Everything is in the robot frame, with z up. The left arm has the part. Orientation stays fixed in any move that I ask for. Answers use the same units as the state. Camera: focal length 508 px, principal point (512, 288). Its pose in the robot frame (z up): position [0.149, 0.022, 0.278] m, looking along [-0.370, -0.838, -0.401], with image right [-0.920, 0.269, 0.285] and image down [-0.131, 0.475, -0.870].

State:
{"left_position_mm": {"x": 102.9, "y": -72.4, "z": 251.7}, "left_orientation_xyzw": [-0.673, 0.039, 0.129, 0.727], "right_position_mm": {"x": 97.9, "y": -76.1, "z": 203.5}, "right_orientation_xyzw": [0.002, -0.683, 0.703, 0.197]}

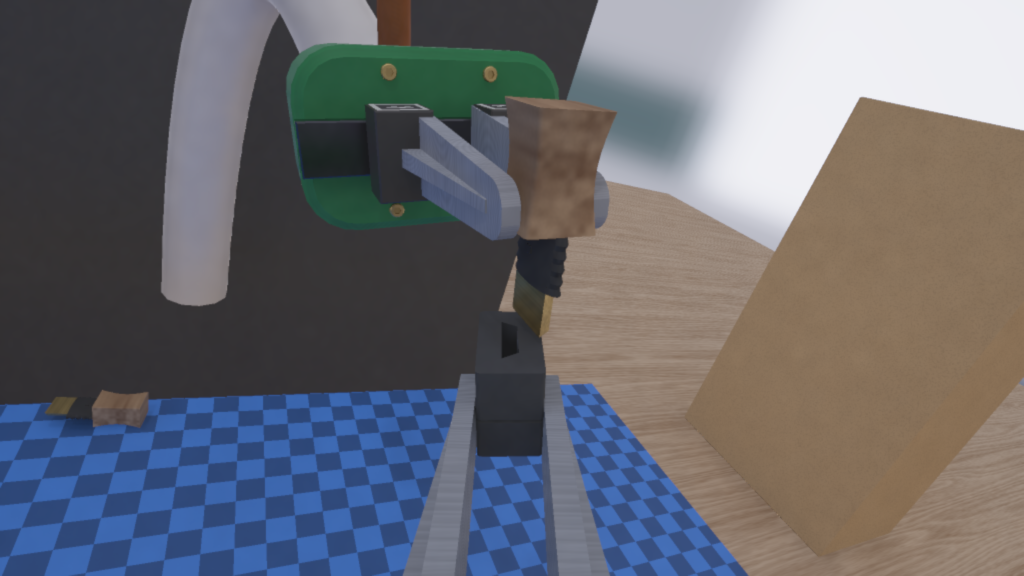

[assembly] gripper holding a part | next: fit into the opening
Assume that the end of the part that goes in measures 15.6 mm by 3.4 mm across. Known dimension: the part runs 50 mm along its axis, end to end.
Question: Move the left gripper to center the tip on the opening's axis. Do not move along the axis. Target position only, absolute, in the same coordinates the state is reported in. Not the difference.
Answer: {"x": 109.0, "y": -69.4, "z": 250.2}
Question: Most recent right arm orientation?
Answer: [0.002, -0.683, 0.703, 0.197]
